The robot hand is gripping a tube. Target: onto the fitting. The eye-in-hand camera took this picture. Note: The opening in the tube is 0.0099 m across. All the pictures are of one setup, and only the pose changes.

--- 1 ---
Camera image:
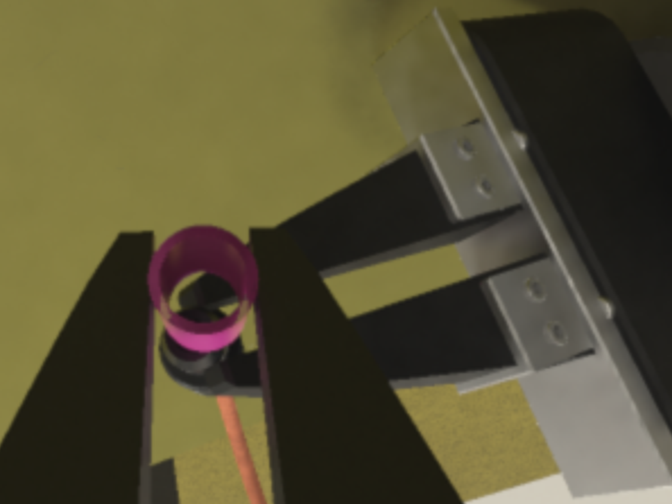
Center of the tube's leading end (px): [204, 307]

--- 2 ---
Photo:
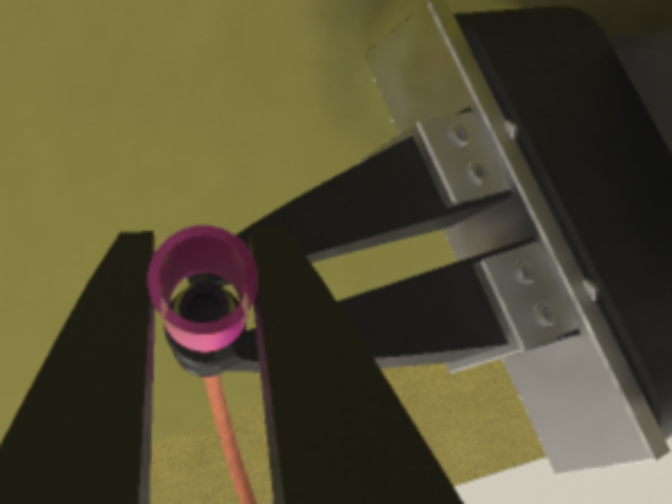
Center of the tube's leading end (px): [204, 306]

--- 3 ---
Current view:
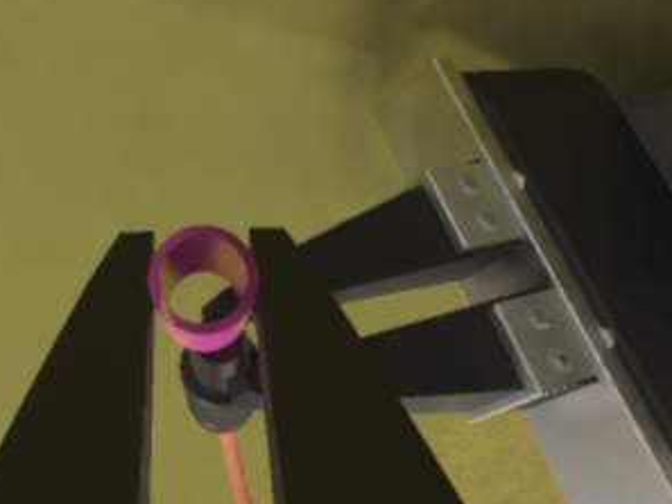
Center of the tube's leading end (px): [204, 307]

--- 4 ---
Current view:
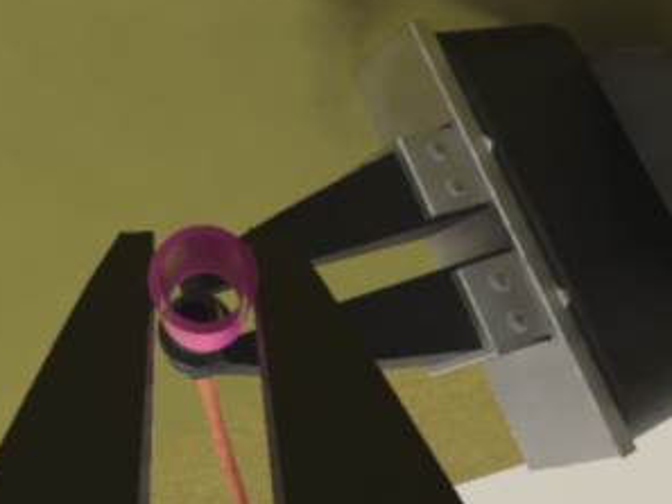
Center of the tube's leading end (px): [204, 307]

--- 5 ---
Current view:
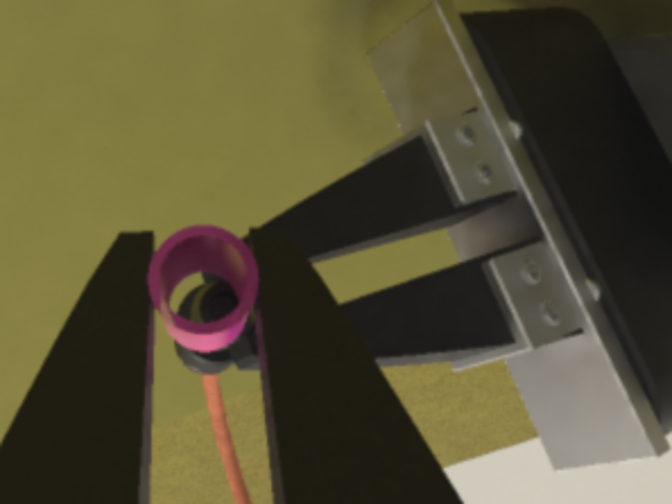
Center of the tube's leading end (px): [204, 307]

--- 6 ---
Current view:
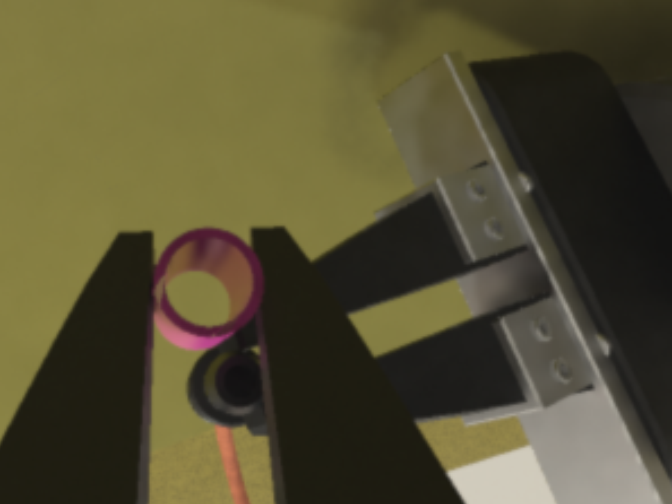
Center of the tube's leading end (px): [195, 305]

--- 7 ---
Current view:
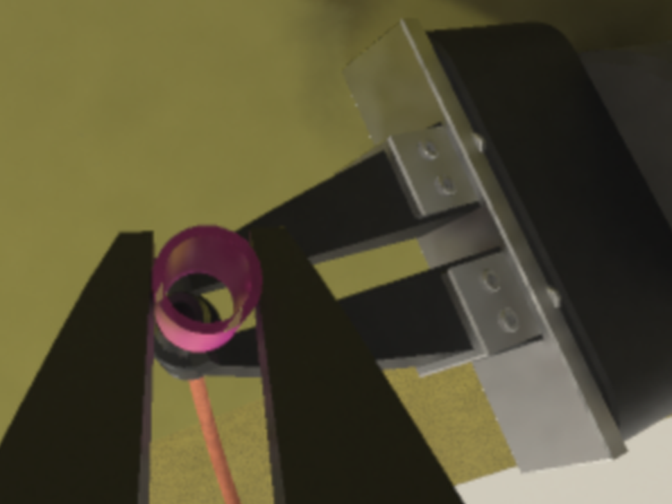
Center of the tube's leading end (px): [198, 307]

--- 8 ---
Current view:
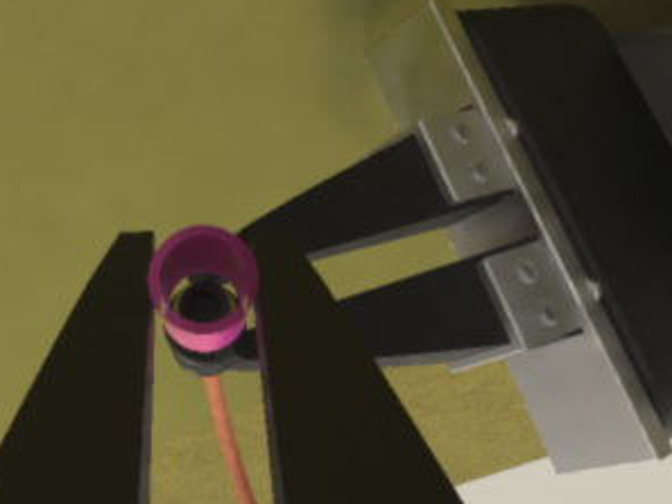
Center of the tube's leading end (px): [204, 307]
